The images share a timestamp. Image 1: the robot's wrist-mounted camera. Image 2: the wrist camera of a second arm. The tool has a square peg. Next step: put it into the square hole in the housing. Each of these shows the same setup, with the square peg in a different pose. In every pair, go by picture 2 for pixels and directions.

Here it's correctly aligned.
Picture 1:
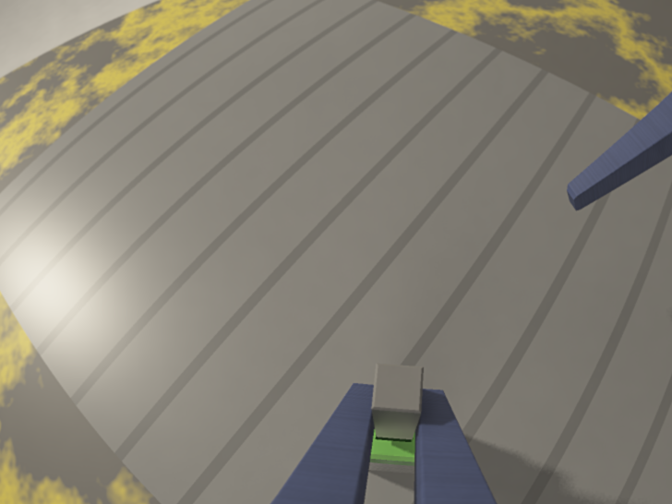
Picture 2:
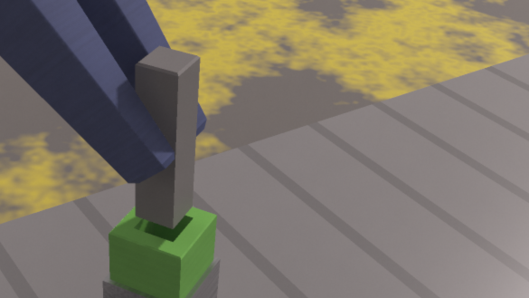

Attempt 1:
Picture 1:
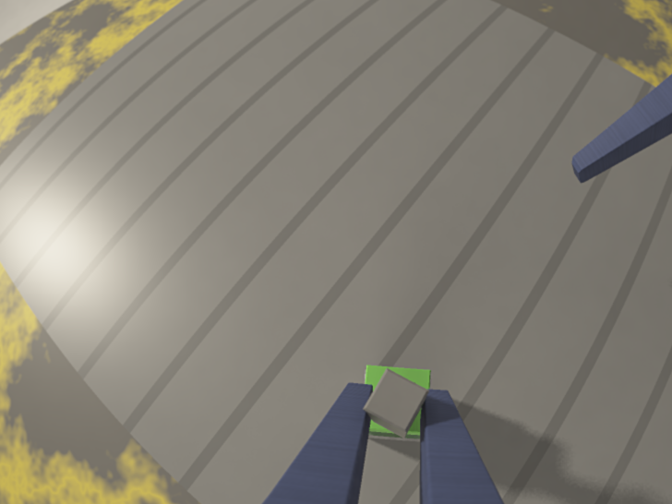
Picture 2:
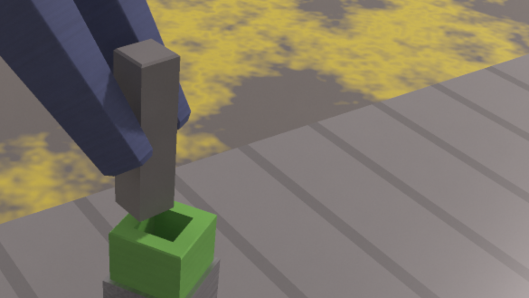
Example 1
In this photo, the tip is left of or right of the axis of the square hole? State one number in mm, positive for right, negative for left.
-5
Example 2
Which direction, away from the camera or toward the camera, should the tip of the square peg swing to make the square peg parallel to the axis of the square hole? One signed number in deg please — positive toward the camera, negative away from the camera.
-1
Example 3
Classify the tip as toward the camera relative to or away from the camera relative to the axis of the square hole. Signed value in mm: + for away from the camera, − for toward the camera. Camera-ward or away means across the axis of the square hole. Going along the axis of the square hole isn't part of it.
2
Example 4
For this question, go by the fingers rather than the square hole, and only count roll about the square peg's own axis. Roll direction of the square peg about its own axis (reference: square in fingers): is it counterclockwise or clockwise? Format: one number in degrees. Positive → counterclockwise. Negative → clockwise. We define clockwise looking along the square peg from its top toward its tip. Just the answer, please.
-24
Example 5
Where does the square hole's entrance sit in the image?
(163, 223)
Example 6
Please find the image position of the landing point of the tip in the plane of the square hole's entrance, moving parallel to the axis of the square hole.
(144, 218)
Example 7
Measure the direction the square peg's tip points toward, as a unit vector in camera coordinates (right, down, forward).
[-0.04, 0.80, 0.60]
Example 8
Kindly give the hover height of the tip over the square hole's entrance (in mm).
4 mm

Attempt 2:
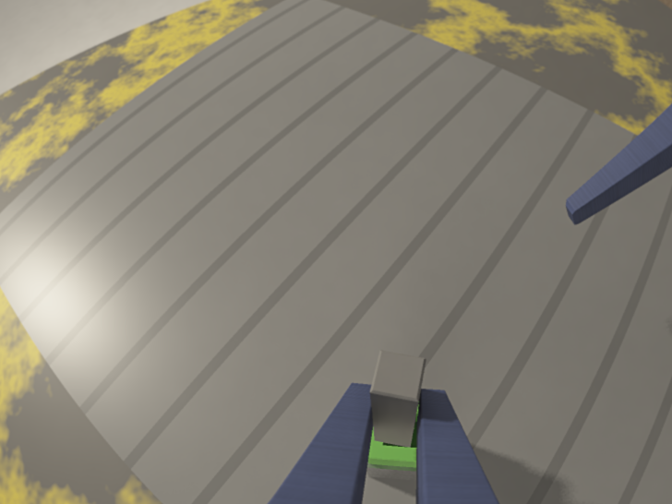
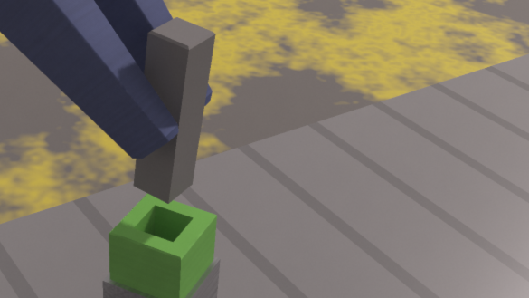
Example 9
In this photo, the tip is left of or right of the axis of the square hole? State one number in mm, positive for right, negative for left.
0
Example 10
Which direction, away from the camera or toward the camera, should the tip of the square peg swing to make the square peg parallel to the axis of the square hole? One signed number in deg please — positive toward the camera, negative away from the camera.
2
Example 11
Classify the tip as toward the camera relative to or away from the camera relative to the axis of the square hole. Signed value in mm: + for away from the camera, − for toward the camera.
2
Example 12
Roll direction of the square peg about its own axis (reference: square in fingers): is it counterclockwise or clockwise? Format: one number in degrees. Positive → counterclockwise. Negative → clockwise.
-7
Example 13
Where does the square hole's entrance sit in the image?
(163, 223)
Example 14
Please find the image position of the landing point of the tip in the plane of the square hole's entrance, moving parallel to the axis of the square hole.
(162, 217)
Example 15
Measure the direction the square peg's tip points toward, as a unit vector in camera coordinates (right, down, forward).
[-0.11, 0.77, 0.63]
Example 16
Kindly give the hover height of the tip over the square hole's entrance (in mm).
10 mm

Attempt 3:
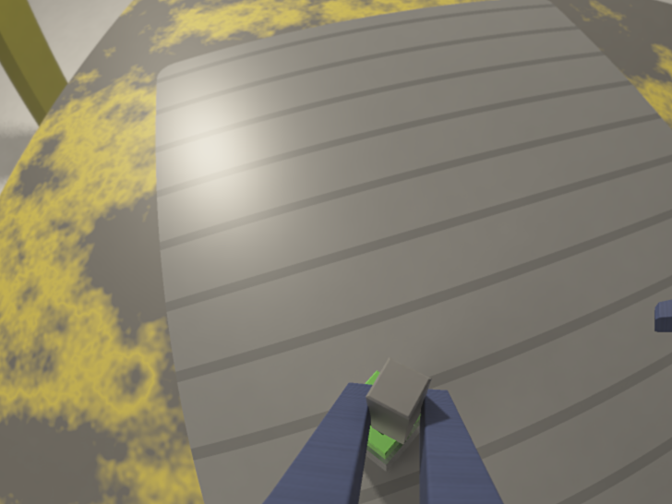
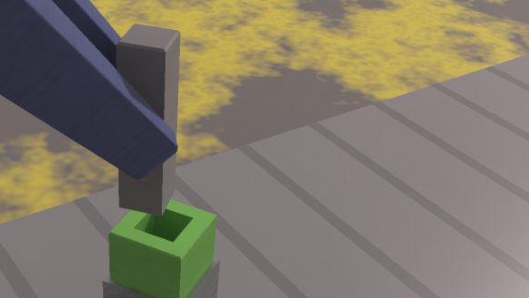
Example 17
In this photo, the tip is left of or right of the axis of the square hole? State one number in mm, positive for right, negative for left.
-4
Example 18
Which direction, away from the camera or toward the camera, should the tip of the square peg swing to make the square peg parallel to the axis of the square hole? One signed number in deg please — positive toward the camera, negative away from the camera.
0
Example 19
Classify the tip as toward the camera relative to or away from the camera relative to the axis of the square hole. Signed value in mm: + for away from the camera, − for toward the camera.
-6
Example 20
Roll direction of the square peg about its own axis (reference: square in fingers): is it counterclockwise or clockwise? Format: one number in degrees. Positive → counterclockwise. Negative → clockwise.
-24
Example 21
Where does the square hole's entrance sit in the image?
(163, 223)
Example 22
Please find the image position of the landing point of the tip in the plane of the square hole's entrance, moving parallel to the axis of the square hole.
(146, 236)
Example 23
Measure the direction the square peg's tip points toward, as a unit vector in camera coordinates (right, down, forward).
[-0.03, 0.79, 0.61]
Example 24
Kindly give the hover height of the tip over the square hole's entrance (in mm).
11 mm

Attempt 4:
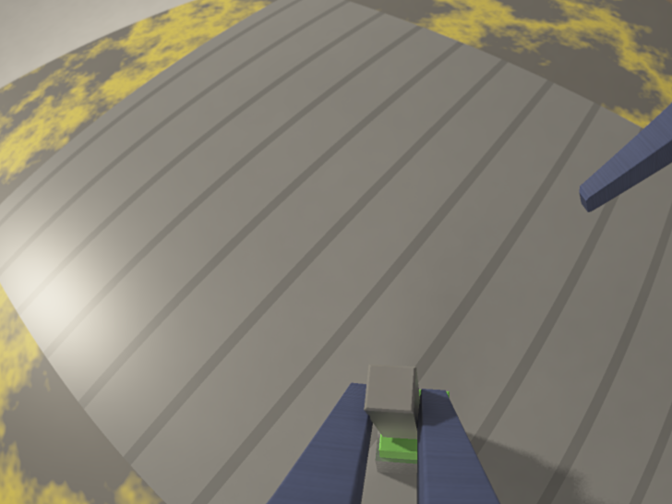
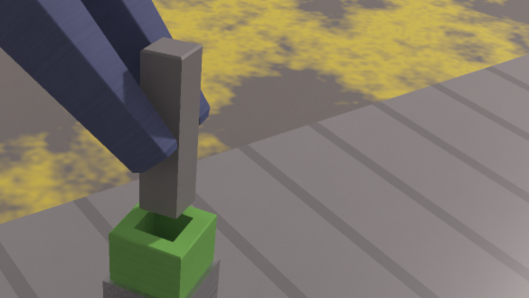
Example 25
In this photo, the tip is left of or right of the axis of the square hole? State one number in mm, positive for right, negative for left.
1
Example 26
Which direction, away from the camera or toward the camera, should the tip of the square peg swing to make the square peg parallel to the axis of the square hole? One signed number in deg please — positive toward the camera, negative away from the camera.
-6
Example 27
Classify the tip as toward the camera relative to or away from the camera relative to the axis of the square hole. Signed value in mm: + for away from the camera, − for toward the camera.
4
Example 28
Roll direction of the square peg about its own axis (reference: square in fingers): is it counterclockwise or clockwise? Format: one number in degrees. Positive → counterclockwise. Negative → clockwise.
0
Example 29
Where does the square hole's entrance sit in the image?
(163, 223)
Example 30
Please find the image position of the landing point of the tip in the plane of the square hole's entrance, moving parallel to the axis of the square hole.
(167, 213)
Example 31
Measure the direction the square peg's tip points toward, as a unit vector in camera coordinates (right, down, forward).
[-0.03, 0.85, 0.53]
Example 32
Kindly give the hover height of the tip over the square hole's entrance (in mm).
2 mm
